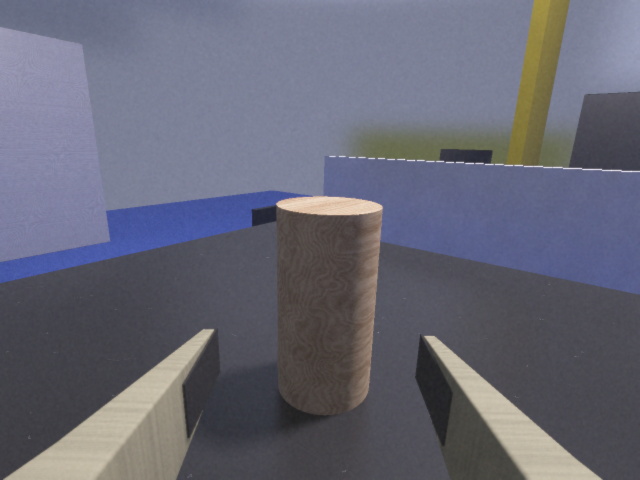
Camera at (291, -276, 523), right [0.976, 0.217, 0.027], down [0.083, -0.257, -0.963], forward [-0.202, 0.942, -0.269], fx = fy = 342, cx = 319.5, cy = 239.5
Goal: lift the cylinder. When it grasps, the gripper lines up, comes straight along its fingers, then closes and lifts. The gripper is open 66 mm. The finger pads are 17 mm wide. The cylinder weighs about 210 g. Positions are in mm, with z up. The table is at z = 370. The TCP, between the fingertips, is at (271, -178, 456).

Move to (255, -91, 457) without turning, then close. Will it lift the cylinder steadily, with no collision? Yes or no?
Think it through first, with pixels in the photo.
Open fingertips: (269, 261) and (382, 265)
Their height above the table: 87 mm
Way in: clear.
The fingers overlap it by 22 mm from their tips.
Width at the pads: 57 mm
Once gripped, the pads press on it about 15° from head-on.
Weight: about 210 g
Center of mass: (326, 299)
The pads can hold that.
Answer: Yes

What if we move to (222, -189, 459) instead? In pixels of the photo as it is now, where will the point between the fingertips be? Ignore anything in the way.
(168, 342)

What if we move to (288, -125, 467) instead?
(380, 273)

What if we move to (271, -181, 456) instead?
(316, 357)

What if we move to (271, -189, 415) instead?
(308, 478)
